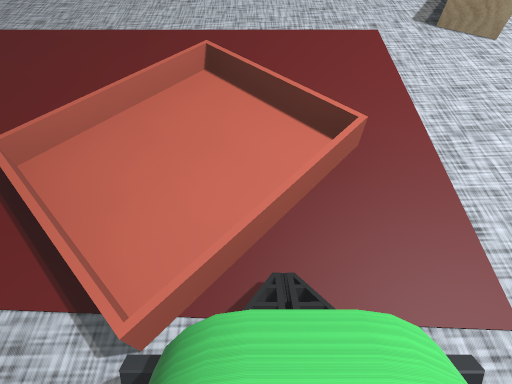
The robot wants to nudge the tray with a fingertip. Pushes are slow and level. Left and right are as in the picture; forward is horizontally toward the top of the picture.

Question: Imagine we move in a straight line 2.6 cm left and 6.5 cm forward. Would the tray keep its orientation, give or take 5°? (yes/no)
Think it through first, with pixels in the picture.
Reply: The push goes from (283, 284) to (232, 176).
In the picture, it goes mostly up.
The center of mass is at (186, 150).
The push's line passes right of the center of mass.
Pushing up, right of the center of mass, turns it counterclockwise.
Answer: no

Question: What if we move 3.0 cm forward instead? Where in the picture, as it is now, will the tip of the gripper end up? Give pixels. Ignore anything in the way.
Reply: (279, 226)

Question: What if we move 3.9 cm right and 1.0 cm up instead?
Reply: (375, 275)
